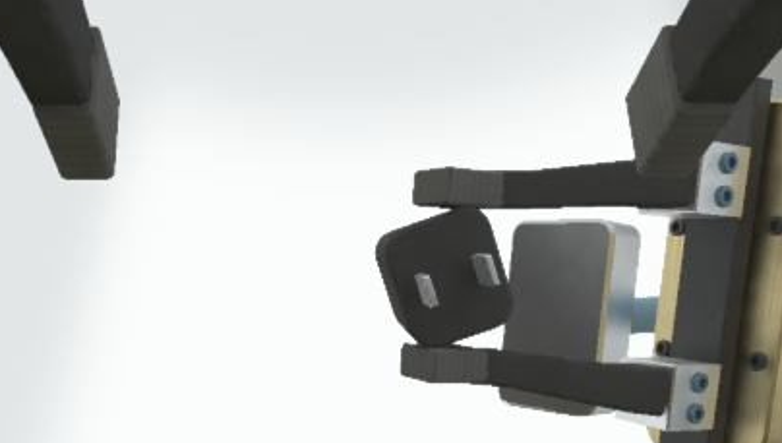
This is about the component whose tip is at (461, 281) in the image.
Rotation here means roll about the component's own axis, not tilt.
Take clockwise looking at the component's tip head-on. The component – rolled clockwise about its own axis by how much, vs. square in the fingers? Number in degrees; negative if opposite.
-22

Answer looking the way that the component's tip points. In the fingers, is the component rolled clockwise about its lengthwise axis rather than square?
yes

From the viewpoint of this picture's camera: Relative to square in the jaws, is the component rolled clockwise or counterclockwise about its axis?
counterclockwise
